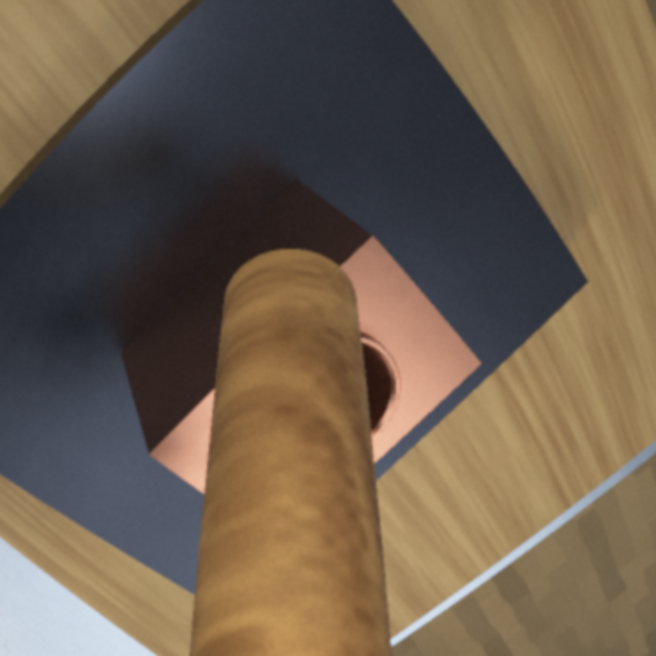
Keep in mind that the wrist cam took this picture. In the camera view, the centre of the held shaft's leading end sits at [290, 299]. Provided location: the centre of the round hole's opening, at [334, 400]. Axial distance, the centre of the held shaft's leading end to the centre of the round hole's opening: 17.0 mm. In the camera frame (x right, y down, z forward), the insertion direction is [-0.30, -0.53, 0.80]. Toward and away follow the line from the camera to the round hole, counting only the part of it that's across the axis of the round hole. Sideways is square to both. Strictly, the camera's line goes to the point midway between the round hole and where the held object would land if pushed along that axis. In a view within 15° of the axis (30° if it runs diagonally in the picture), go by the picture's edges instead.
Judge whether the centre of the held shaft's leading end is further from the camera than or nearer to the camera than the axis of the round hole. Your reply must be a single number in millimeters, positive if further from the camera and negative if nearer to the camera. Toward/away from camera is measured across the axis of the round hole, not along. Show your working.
Tip at [290, 299], round hole at [334, 400]
Gap along the axis ≈ 17.0 mm
Pushed straight in, it lands at [266, 270]
Its miss has a component of 144.9 px nearer to the camera
Scale that way ≈ 3.86 px/mm
Offset = 144.9 / 3.86 = 37.5 mm
Answer: -37.5
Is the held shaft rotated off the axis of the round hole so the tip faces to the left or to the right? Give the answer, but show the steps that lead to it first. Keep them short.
Tip at [290, 299]
50 mm back along its center line: [290, 496]
If it were straight, that would be at [396, 430]
The difference has a component of 126.0 px to the left
At about 7.01 px/mm, that's 126.0 / 7.01 = 18.0 mm
Its rear end leans asin(18.0 / 50) = 21° that way, so its tip points to the right
Answer: Right
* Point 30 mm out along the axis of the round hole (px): [384, 469]
